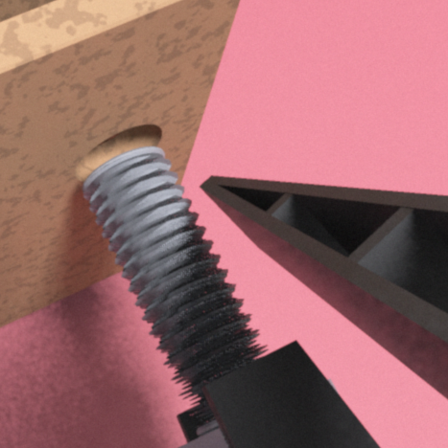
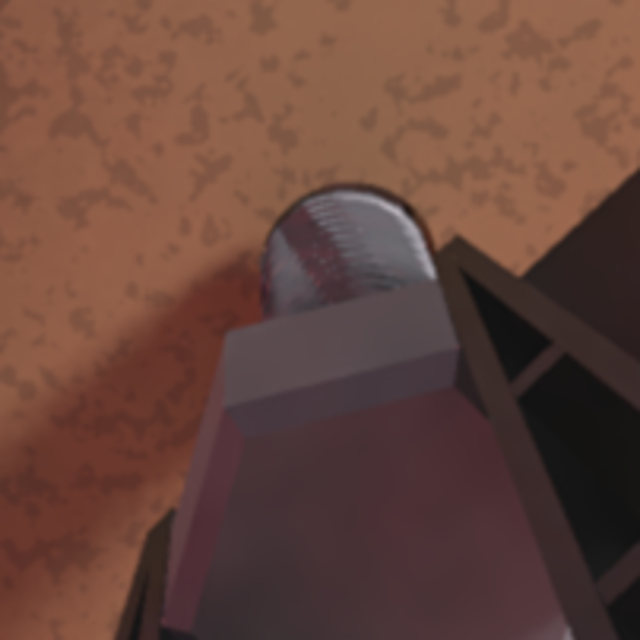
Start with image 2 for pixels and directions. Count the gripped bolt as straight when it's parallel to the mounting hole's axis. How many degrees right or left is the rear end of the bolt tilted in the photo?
3° left.
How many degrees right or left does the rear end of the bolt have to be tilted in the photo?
3° right.
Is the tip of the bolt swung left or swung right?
It's swung right.
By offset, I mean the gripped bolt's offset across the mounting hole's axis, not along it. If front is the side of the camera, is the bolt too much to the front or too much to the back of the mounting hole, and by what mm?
Too much to the front, 0.8 mm.
